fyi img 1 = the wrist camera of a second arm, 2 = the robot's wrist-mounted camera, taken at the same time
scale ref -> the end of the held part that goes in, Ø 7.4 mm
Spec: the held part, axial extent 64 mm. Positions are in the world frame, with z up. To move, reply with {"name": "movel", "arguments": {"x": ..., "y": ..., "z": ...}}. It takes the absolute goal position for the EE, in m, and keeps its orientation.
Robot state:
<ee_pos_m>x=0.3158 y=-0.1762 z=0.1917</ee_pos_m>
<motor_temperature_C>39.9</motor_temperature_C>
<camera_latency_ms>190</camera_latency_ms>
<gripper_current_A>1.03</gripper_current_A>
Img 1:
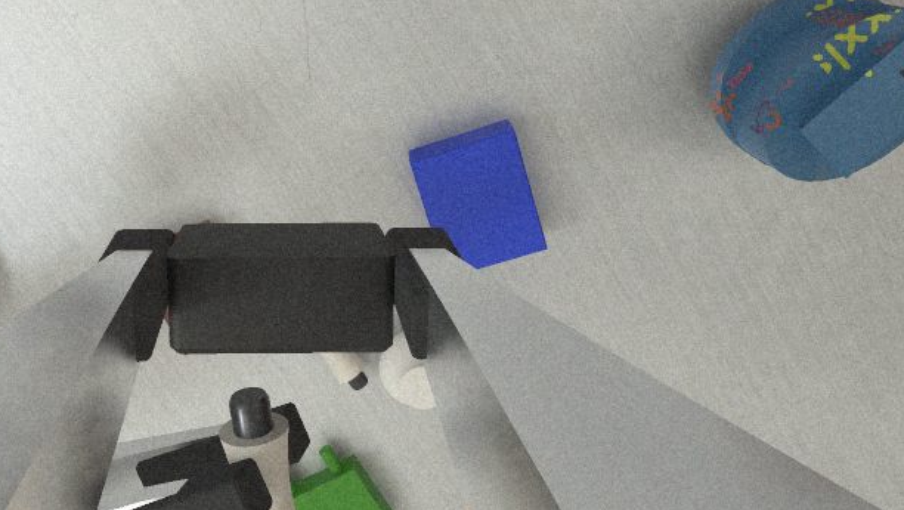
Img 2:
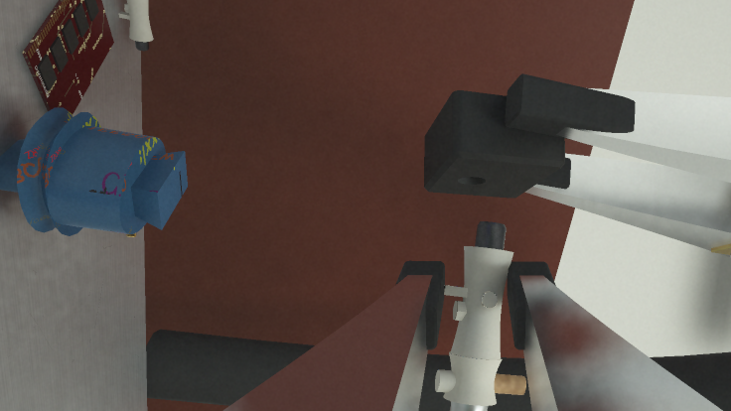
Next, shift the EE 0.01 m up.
{"name": "movel", "arguments": {"x": 0.3158, "y": -0.1762, "z": 0.2017}}
